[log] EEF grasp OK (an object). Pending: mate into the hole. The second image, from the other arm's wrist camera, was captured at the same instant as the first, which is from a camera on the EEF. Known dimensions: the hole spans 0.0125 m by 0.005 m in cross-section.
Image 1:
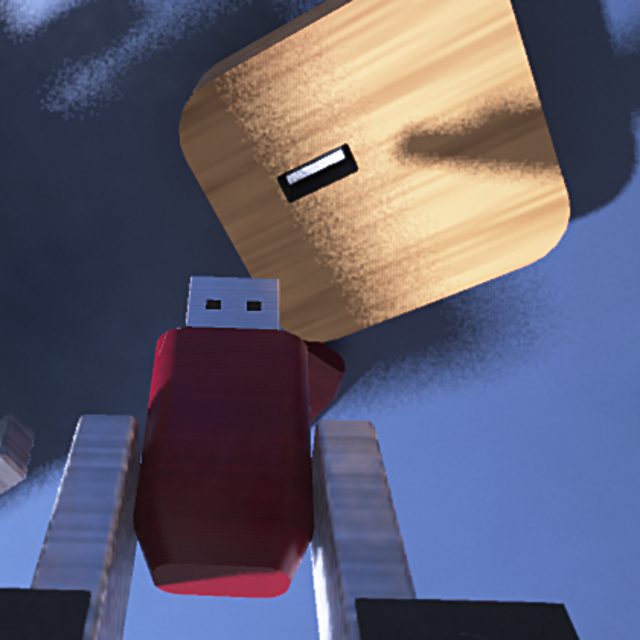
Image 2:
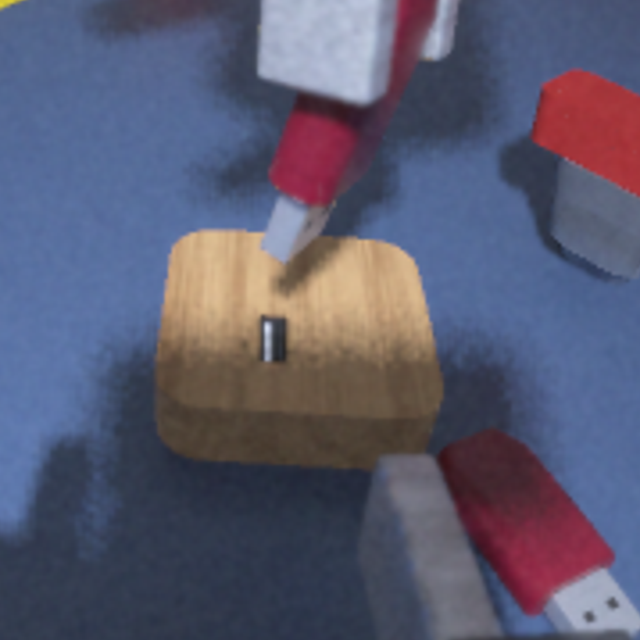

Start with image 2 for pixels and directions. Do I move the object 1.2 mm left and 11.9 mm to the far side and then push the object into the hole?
Not yet. Swing the object's back end 14° left and 2° to the far side, pivoting on its tip. Twist it 30° counterclockwise, as seen from its back end. Then make that move, and guide it straight in.

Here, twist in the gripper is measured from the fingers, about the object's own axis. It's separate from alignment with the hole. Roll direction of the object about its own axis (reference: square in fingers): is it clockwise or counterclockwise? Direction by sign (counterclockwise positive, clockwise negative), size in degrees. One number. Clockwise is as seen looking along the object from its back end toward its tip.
0
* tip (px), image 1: [234, 289]
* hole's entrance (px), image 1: [317, 173]
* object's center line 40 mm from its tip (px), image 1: [222, 547]
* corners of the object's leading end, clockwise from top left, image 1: [190, 274], [279, 277], [277, 302], [191, 300]
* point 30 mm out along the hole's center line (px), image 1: [313, 254]
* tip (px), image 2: [291, 239]
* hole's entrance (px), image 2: [273, 338]
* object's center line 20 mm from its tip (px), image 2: [338, 125]
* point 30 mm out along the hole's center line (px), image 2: [286, 193]
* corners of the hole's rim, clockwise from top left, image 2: [259, 315], [286, 316], [288, 363], [259, 361]
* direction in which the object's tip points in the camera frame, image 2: [-0.20, 0.59, 0.78]
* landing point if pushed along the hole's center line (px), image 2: [275, 385]
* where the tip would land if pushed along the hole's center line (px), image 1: [252, 206]

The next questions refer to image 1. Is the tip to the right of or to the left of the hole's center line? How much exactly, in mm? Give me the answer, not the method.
left, 9.8 mm

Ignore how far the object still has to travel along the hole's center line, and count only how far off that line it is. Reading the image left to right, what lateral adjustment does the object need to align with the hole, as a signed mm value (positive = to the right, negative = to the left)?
+9.8 mm
